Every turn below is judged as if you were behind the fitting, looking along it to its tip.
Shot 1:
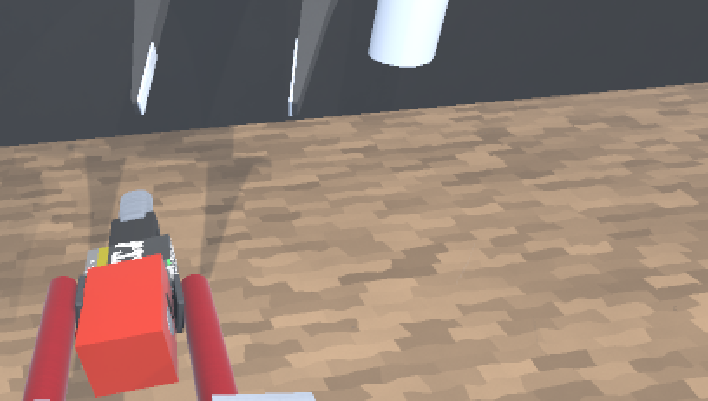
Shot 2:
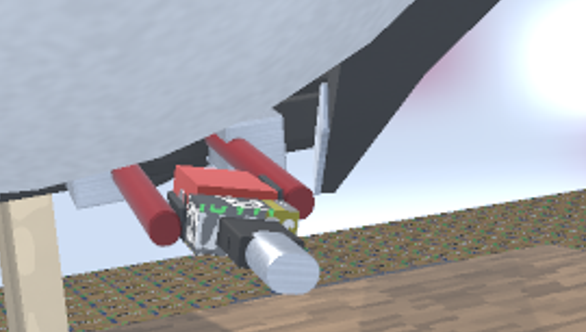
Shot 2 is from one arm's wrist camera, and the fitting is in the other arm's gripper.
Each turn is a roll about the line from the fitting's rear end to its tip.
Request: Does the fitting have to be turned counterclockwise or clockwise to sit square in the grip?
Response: Clockwise
